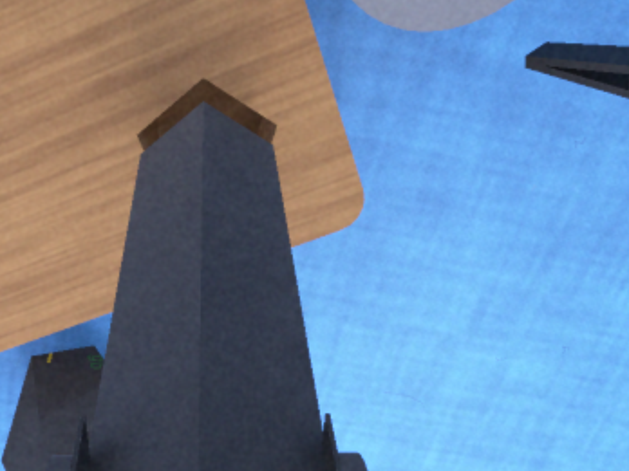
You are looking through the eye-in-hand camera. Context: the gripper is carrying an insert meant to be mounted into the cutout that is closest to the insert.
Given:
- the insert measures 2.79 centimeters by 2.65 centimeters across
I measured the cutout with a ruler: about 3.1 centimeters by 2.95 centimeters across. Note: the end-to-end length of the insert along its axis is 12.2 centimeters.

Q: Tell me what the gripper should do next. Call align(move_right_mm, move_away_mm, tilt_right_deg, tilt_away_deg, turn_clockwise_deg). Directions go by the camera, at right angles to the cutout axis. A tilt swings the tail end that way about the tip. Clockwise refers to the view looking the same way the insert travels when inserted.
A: align(0.1, 0.3, 0, -1, 0)
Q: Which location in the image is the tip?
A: (208, 169)
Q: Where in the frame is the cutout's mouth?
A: (208, 152)
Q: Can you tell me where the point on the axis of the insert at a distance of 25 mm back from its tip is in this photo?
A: (208, 219)
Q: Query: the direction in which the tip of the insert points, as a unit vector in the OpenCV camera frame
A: [0.01, -0.59, 0.81]
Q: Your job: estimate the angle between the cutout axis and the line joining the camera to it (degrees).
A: 19.8
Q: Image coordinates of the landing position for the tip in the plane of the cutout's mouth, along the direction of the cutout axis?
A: (207, 151)
